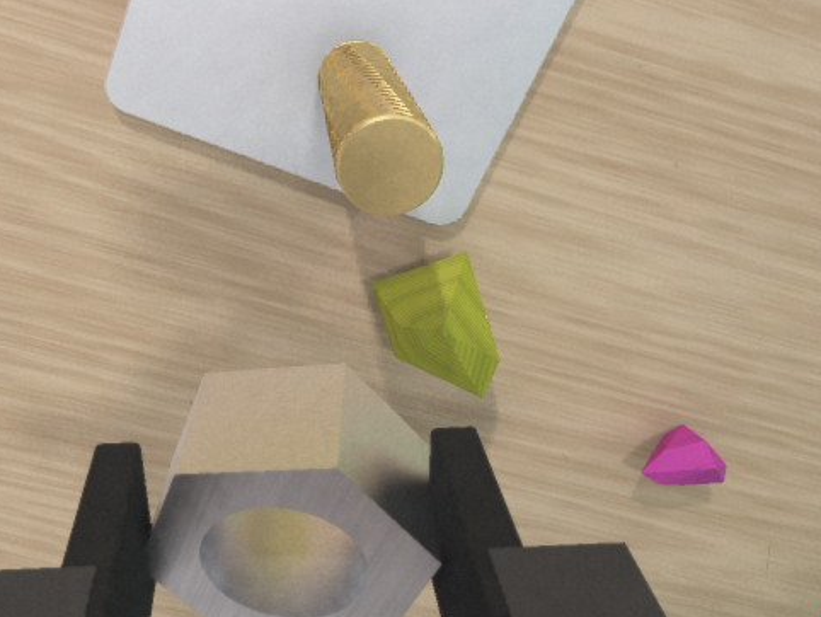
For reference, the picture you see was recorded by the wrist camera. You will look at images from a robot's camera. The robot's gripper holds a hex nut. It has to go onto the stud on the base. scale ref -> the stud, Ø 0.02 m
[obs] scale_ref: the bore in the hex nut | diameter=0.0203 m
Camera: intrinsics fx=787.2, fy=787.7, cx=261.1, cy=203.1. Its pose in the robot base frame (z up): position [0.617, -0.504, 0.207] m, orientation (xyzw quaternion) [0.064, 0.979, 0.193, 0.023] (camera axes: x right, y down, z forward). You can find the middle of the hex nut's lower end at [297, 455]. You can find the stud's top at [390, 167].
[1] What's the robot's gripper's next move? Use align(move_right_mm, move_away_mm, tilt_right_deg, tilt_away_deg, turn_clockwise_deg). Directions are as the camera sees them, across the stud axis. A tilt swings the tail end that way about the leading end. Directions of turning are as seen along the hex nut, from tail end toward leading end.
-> align(21.7, -21.9, 8, -6, 0)
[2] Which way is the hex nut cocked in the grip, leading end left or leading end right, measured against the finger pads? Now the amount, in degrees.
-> Right, 9.0°
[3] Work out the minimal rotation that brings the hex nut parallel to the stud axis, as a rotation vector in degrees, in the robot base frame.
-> [7, -8, 0]
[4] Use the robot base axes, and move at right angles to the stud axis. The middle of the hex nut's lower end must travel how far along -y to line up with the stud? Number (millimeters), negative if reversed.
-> 23.1
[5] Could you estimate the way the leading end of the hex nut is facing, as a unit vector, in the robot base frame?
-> [-0.14, -0.12, -0.98]
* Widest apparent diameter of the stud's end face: 103 px
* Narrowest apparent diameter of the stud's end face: 94 px
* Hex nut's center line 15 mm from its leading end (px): [285, 551]
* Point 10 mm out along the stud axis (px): [398, 187]
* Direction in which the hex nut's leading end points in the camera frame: [0.14, -0.50, 0.86]
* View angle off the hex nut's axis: 48.0°
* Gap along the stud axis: 45.9 mm
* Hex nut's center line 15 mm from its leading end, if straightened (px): [300, 540]
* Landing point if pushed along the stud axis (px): [292, 293]
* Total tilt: 10.5°
